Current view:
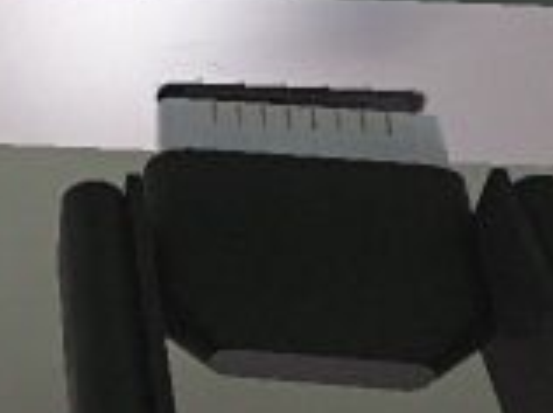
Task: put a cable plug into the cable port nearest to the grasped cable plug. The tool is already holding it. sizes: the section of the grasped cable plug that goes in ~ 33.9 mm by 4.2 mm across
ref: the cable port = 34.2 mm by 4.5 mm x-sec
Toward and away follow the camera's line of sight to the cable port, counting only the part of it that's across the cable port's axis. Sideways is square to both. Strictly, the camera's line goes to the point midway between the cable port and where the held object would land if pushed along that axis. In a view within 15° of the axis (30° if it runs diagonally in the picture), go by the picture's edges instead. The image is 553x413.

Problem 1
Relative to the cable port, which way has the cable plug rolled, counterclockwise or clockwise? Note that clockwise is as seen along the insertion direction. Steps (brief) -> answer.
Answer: Across its leading end, its midline runs from (157, 107) to (438, 126)
Matched to the cable port, that would run from (158, 101) to (436, 131)
So it's rolled about 3° counterclockwise
So: Counterclockwise
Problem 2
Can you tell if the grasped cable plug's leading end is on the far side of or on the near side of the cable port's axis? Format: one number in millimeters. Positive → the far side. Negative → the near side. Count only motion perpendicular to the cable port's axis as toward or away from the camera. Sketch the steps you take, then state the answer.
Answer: Leading end at (296, 116), cable port at (290, 99)
Gap along the axis ≈ 6.1 mm
Pushed straight in, it lands at (288, 83)
Its miss has a component of 16.6 px to the near side
Scale that way ≈ 5.68 px/mm
Offset = 16.6 / 5.68 = 2.9 mm
So: -2.9
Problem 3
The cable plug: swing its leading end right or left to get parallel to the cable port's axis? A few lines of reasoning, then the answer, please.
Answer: Leading end at (296, 116)
30 mm back along its center line: (315, 318)
If it were straight, that would be at (346, 314)
The difference has a component of 30.9 px left
At about 9.81 px/mm, that's 30.9 / 9.81 = 3.1 mm
Its tail end leans asin(3.1 / 30) = 6° that way, so its leading end points right
So: Left
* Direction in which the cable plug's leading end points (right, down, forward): [0.11, -0.74, 0.66]
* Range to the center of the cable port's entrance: 16.3 cm
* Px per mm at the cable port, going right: 8.2
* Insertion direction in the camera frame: [0.01, -0.72, 0.69]
